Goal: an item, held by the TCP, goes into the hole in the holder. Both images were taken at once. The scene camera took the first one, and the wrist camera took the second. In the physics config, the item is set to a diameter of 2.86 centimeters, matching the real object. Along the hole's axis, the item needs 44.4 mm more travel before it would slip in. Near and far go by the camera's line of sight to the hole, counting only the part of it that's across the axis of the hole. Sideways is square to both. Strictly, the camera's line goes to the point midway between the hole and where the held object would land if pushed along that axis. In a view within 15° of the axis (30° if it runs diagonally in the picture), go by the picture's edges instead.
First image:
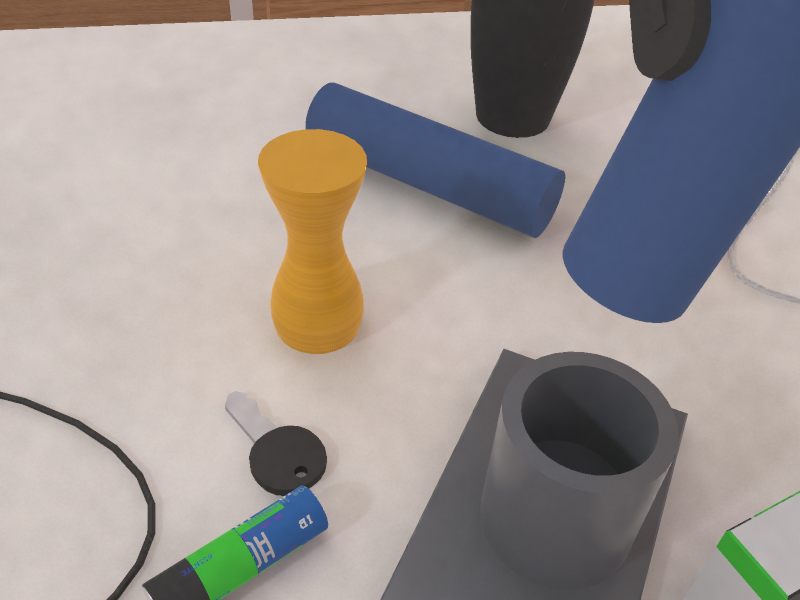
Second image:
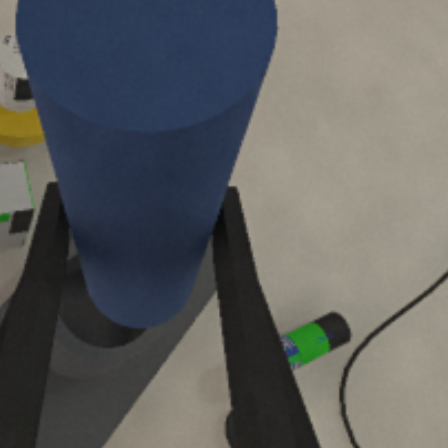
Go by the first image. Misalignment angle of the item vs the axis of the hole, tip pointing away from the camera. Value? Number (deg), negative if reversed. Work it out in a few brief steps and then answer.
If it were straight, the item would be seen about 50° from end-on
It's seen about 58° from end-on
Its rear end leans 58 - 50 = 8° away from the camera, so its tip points toward the camera
=> -8
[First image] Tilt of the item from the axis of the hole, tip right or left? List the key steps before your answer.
Tip at (625, 275)
50 mm back along its center line: (753, 64)
If it were straight, that would be at (694, 62)
The difference has a component of 58.5 px right
At about 6.01 px/mm, that's 58.5 / 6.01 = 9.7 mm
Its rear end leans asin(9.7 / 50) = 11° that way, so its tip points left
=> Left
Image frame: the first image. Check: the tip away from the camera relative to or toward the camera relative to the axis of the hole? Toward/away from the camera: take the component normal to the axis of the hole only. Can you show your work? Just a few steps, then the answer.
The first image: tip at (625, 275), hole at (589, 417)
The second image: tip at (140, 273), hole at (106, 295)
Let g be the gap along the axis, d the offset away from the first image's camera, and s the offset to the right in the first image
s ≈ -2.3 mm
In the first image it looks 31.1 mm out along the axis: 0.64 g + 0.77 d + 0.01 s = 31.1
In the second image it looks 10.0 mm out along the axis: 0.29 g - 0.95 d - 0.07 s = 10.0
Solving: g = 44.7 mm, d = 3.3 mm
=> Away
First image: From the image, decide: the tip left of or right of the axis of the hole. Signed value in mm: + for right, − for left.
-2.3
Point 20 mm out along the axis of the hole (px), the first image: (607, 364)
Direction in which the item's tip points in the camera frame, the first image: [-0.28, 0.72, 0.64]
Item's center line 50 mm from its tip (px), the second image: (141, 206)
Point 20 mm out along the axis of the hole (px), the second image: (120, 280)
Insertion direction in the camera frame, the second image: [-0.23, 0.36, 0.90]
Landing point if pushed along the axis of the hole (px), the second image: (106, 307)
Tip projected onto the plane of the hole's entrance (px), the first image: (583, 404)
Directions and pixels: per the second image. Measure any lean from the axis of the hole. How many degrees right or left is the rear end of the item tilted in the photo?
14° left.
